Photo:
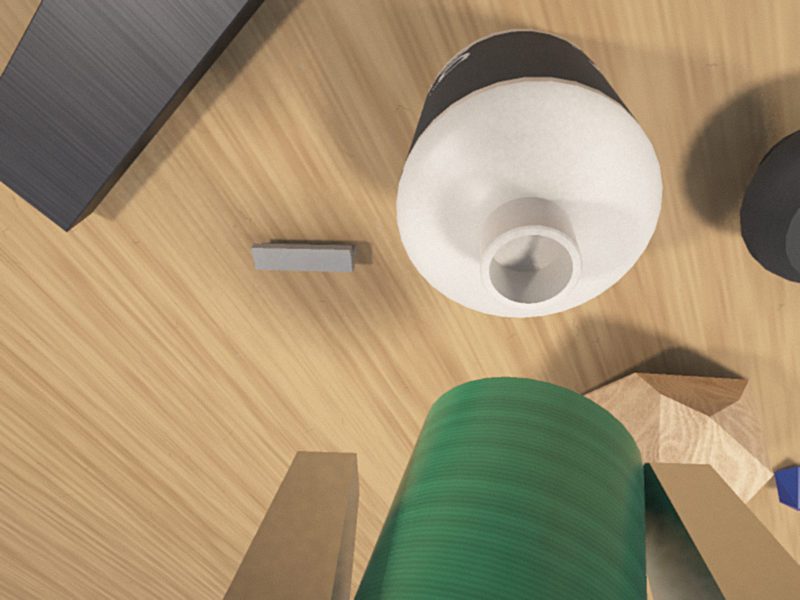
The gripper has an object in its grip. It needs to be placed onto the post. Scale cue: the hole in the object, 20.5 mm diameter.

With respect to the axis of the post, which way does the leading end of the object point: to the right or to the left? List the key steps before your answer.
Leading end at (526, 454)
10 mm back along its center line: (512, 530)
If it were straight, that would be at (532, 534)
The difference has a component of 20.0 px to the left
At about 9.88 px/mm, that's 20.0 / 9.88 = 2.0 mm
Its back end leans asin(2.0 / 10) = 12° that way, so its leading end points to the right
=> right

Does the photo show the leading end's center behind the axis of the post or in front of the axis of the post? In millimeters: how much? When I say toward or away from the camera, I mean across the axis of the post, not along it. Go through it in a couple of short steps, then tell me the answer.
Leading end at (526, 454), post at (530, 270)
Gap along the axis ≈ 44.9 mm
Pushed straight on, it lands at (510, 255)
Its miss has a component of 17.4 px toward the viewer
Scale that way ≈ 4.48 px/mm
Offset = 17.4 / 4.48 = 3.9 mm
=> in front, 3.9 mm

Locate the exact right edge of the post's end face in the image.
(582, 265)

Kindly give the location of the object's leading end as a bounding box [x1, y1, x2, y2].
[425, 375, 642, 520]
